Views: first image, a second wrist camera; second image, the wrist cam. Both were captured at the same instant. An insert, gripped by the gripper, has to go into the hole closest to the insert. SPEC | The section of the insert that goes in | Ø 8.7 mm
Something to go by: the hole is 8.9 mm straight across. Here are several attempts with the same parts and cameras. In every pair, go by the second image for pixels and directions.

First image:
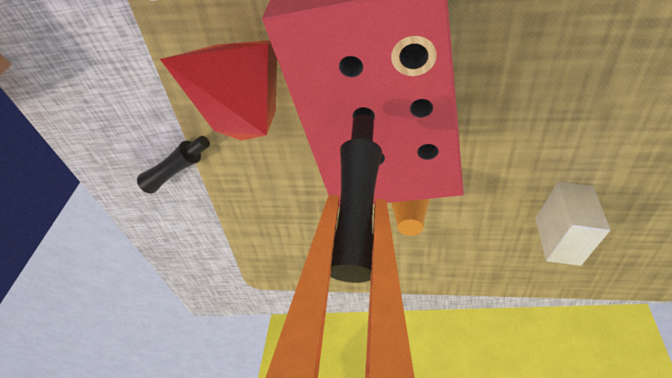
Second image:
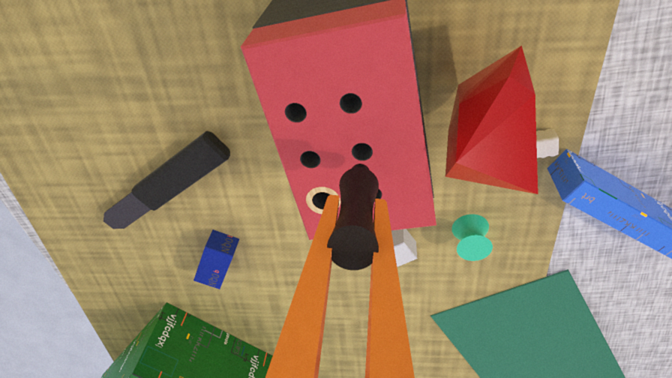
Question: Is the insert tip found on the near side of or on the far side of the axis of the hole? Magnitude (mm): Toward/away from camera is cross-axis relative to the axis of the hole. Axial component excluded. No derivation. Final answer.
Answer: far side, 4.9 mm

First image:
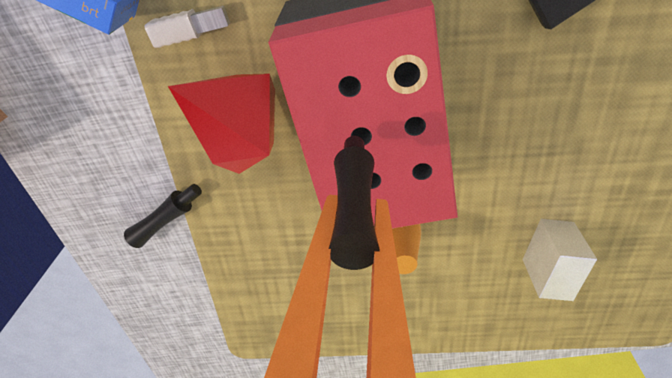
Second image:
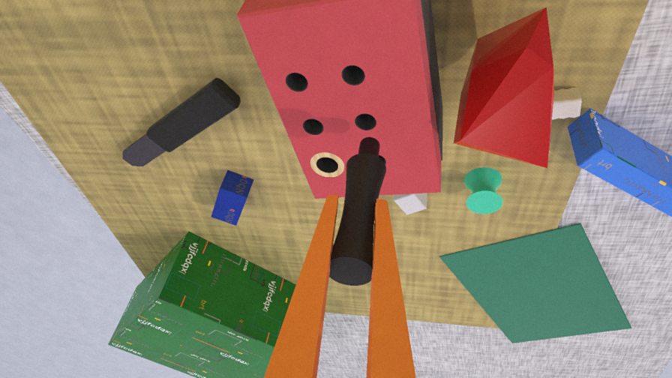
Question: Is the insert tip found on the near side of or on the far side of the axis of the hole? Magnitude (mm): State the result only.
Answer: far side, 2.1 mm
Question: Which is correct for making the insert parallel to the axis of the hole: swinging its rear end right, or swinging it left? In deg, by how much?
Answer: 0°

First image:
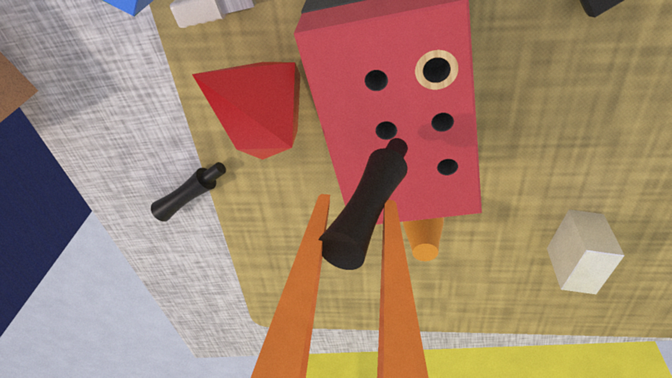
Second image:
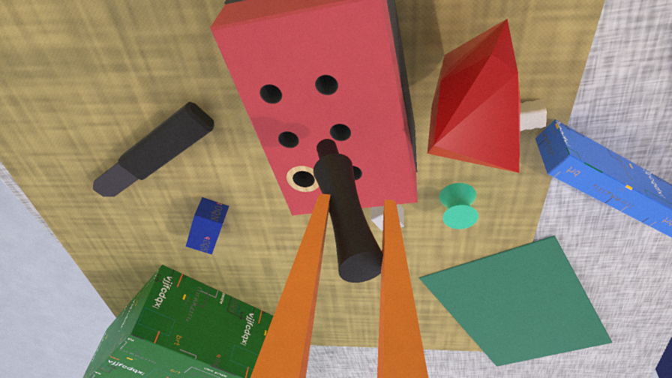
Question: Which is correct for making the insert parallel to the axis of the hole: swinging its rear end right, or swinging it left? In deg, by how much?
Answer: left, 17°
